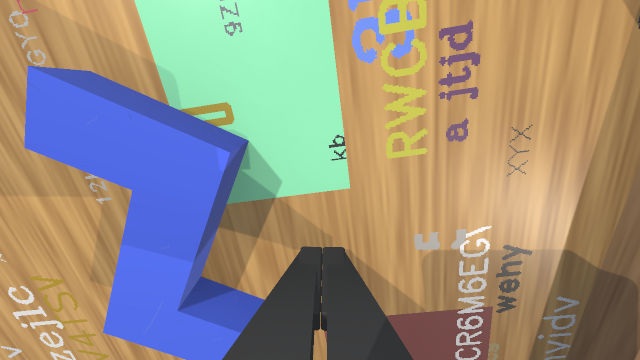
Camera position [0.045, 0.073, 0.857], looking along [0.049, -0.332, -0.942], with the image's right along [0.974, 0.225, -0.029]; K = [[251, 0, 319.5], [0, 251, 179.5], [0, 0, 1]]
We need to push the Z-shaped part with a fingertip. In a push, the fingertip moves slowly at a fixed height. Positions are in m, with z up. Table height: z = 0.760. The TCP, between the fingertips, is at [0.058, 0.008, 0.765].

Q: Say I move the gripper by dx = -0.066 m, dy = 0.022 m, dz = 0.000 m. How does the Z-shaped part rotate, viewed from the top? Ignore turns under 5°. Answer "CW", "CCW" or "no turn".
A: CCW

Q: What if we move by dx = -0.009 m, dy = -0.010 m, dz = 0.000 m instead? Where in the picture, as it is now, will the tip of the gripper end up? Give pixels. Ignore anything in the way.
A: [297, 267]
